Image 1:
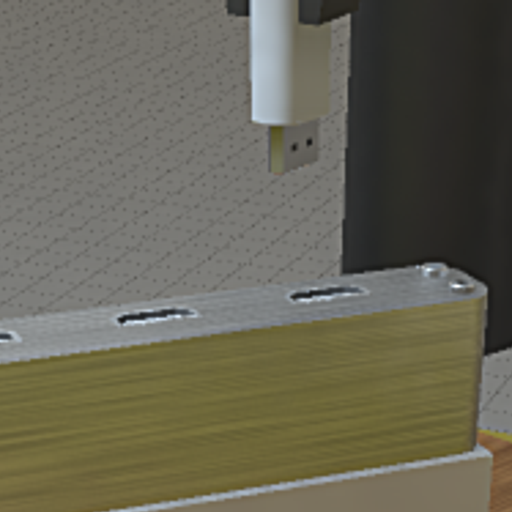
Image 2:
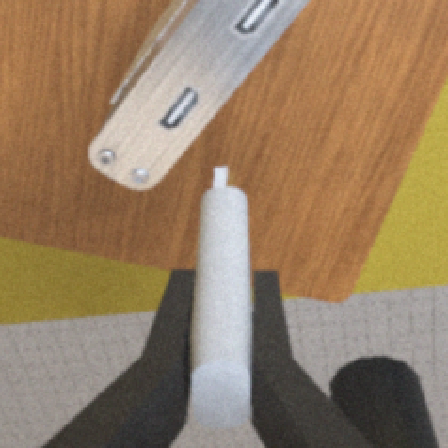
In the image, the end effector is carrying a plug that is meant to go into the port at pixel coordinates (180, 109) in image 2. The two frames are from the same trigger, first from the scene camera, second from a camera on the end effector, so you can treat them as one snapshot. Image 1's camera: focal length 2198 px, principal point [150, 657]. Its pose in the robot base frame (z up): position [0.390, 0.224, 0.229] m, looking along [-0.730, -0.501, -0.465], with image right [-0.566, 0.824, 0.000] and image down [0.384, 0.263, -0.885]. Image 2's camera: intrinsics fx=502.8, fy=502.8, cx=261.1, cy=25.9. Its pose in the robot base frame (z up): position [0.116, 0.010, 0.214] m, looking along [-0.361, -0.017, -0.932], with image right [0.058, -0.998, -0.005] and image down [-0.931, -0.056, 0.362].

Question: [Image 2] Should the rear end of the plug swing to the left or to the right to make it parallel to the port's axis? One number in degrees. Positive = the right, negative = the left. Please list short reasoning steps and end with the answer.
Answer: Leading end at [225, 190]
30 mm back along its center line: [223, 307]
If it were straight, that would be at [213, 301]
The difference has a component of 11.4 px to the right
At about 5.53 px/mm, that's 11.4 / 5.53 = 2.1 mm
Its rear end leans asin(2.1 / 30) = 4° that way, so its leading end points to the left
Final answer: -4
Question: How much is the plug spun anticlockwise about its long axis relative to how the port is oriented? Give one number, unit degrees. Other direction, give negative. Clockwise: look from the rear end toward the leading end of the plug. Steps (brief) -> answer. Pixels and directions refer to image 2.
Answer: Across its leading end, its midline runs from [215, 190] to [234, 189]
Matched to the port, that would run from [217, 185] to [232, 194]
So it's rolled about 37° anticlockwise
Final answer: +37
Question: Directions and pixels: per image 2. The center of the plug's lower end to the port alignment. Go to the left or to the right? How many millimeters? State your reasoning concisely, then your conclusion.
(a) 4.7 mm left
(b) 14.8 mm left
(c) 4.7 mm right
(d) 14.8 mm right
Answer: Leading end at [225, 190], port at [180, 109]
Gap along the axis ≈ 19.7 mm
Pushed straight in, it lands at [230, 141]
Its miss has a component of 55.5 px to the right
Scale that way ≈ 3.74 px/mm
Offset = 55.5 / 3.74 = 14.8 mm
Final answer: b
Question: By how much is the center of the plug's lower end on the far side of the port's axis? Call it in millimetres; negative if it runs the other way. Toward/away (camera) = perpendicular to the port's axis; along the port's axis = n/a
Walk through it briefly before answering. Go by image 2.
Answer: Image 2: leading end at [225, 190], port at [180, 109]
Image 1: leading end at [290, 166], port at [325, 293]
Let g be the gap along the axis, d the offset away from image 2's camera, and s the offset to the right in image 2
s ≈ 14.8 mm
In image 2 it looks 15.0 mm out along the axis: 0.53 g + 0.84 d - 0.09 s = 15.0
In image 1 it looks 23.3 mm out along the axis: 0.95 g + 0.25 d + 0.19 s = 23.3
Solving: g = 19.7 mm, d = 7.0 mm
Final answer: +7.0
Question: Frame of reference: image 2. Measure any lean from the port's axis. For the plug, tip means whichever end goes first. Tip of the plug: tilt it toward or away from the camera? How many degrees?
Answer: Away, 2°
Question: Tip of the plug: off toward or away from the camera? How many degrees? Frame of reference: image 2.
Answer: Toward, 2°
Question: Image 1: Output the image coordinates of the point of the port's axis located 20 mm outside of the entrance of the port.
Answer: [329, 187]
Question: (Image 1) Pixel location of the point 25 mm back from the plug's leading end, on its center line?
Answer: [291, 30]
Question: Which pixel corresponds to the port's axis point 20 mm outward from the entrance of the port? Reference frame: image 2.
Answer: [166, 155]
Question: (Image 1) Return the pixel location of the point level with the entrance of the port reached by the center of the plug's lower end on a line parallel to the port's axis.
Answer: [287, 268]
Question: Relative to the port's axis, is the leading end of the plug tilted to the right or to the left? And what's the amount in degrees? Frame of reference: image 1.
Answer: Right, 2°
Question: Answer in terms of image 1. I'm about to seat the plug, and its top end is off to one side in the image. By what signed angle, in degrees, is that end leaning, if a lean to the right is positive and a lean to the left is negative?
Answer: -2°
